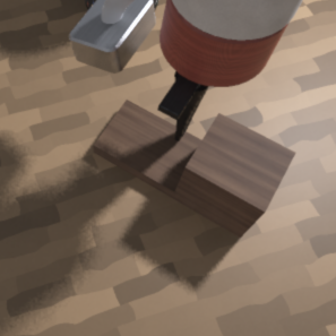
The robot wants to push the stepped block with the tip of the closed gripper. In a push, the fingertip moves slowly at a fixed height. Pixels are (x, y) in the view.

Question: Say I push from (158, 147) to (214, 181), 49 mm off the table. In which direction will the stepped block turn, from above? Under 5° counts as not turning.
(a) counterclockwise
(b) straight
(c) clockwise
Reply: a
